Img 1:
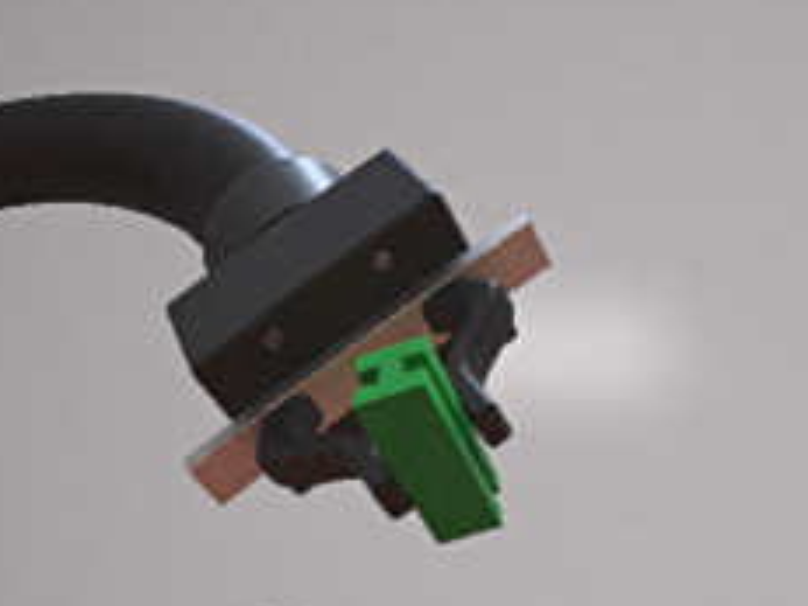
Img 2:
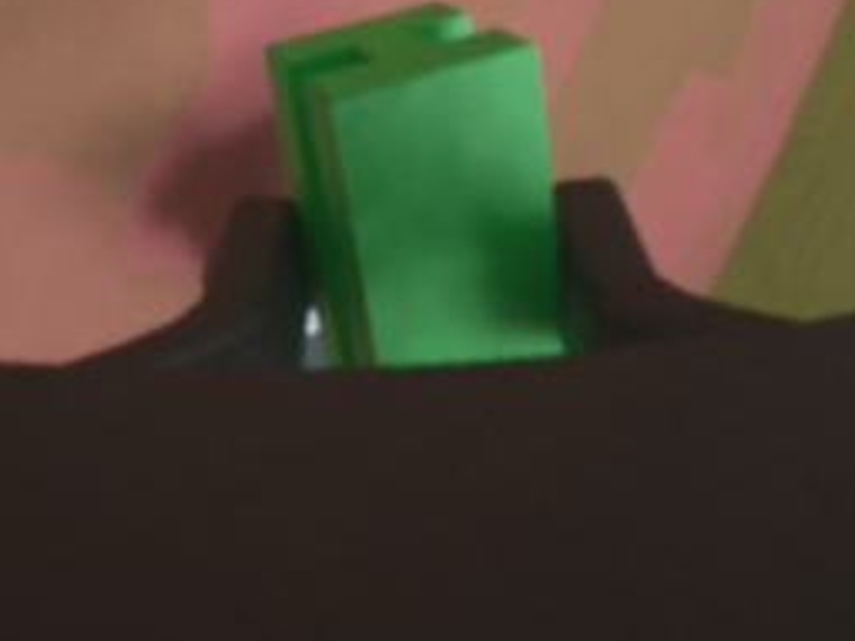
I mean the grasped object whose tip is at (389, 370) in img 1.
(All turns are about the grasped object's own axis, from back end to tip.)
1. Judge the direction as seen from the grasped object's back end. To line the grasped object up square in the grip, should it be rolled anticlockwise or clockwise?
Clockwise
